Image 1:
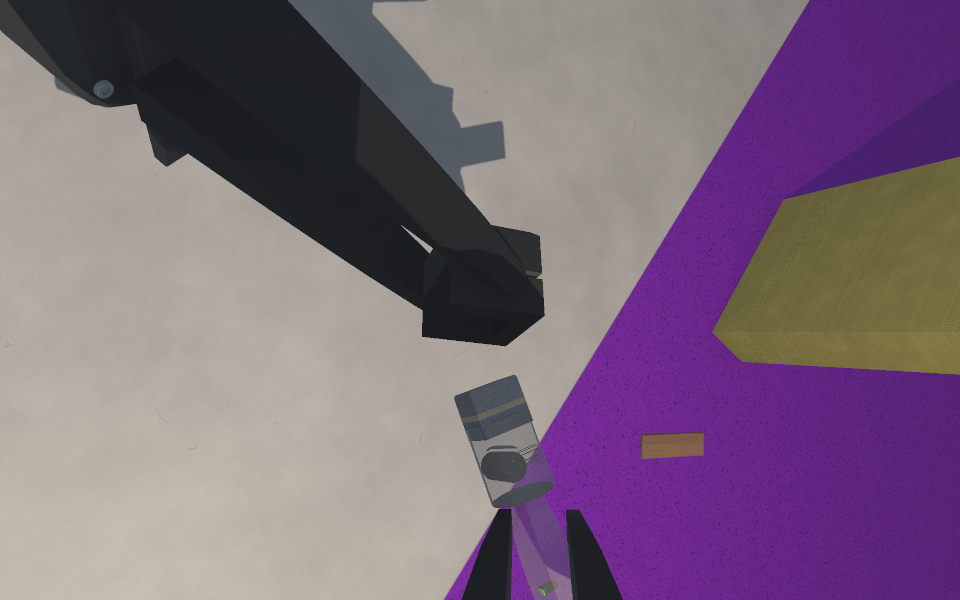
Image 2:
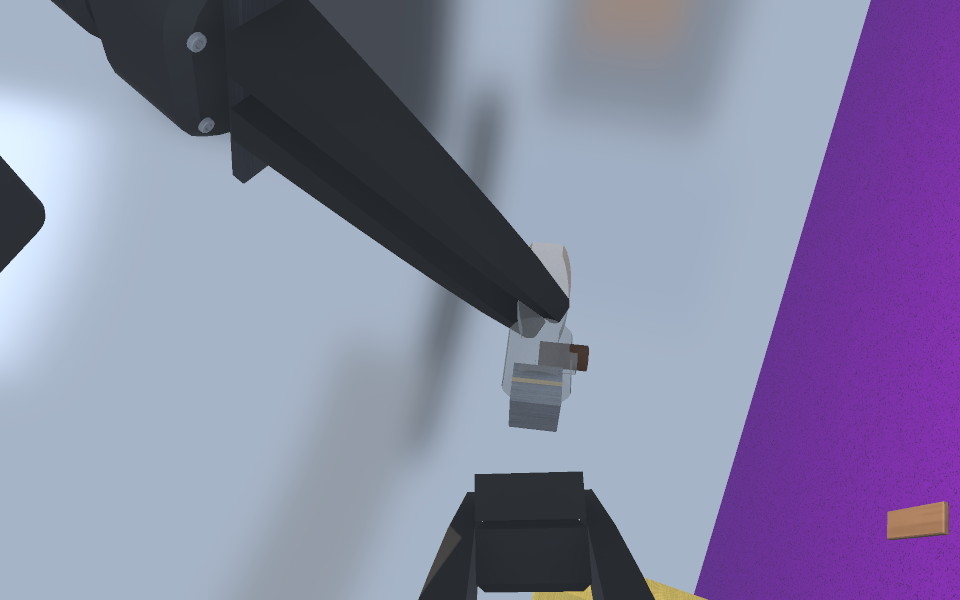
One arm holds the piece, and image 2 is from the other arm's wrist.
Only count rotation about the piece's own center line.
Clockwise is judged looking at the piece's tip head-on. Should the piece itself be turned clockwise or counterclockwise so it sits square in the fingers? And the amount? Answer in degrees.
26 deg clockwise

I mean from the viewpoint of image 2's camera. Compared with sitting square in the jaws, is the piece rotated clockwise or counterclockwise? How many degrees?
26 deg counterclockwise
